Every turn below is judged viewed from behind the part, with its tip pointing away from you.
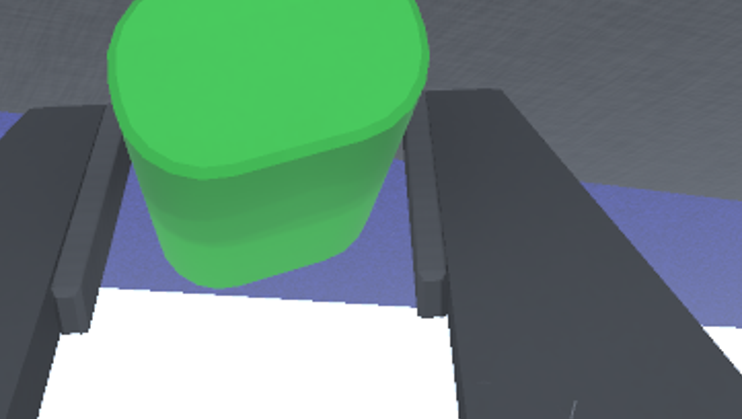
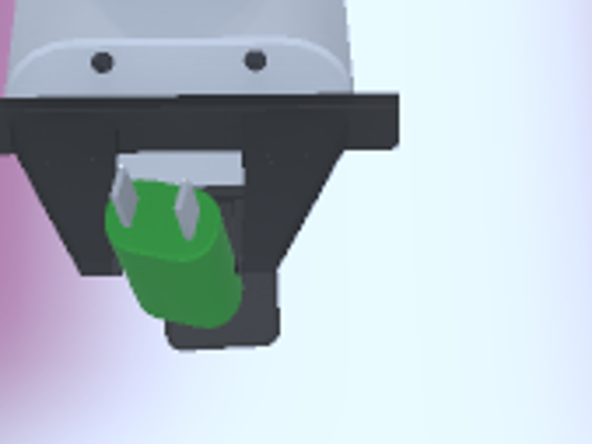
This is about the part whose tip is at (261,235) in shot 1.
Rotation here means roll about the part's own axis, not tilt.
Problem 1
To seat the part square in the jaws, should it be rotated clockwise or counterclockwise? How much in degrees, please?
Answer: clockwise, 15 degrees
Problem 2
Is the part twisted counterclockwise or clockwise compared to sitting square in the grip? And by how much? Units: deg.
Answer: counterclockwise, 15 degrees
